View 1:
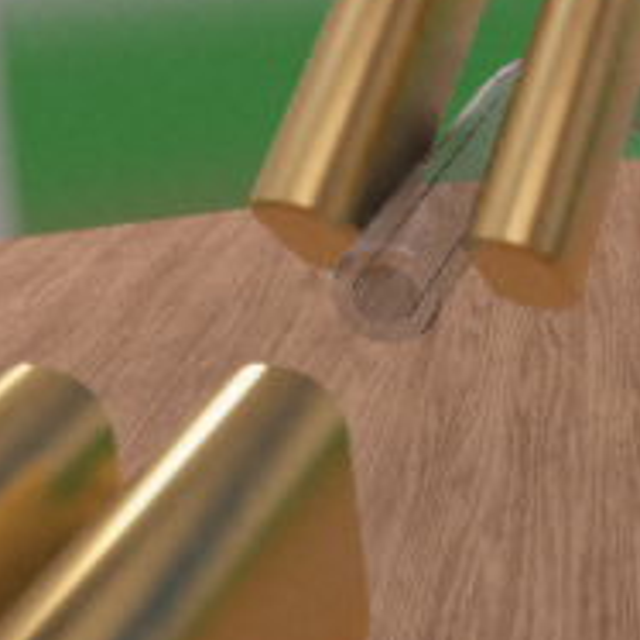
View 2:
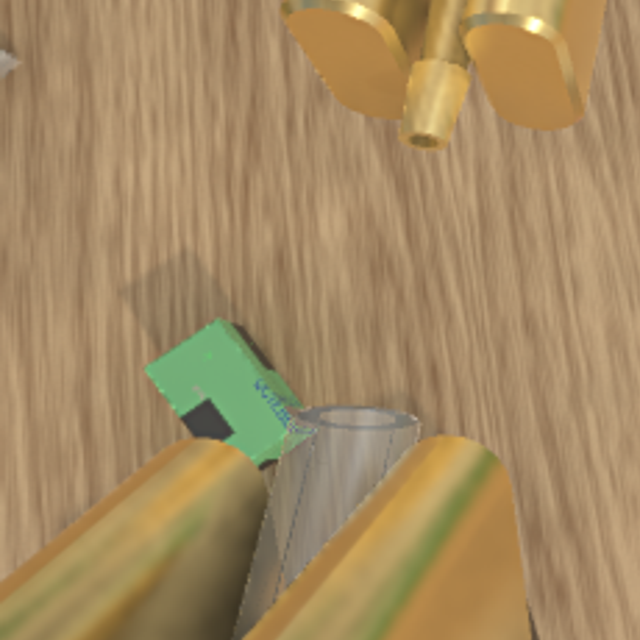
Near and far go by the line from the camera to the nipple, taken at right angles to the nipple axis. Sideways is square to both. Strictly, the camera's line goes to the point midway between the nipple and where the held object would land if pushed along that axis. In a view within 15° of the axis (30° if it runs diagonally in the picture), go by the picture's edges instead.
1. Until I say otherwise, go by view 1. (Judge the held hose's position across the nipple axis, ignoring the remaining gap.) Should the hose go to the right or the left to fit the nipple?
It should go to the left.
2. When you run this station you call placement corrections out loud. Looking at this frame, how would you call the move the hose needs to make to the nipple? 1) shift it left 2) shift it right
1
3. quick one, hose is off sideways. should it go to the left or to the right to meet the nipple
to the left
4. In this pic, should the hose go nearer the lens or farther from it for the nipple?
Nearer
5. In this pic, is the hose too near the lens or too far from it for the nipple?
Too far
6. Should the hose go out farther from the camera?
No
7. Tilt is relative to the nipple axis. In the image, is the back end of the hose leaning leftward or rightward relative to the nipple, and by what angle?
Leftward, 2°
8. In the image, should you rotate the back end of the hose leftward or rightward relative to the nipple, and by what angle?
Rightward, 2°
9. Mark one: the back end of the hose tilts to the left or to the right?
left
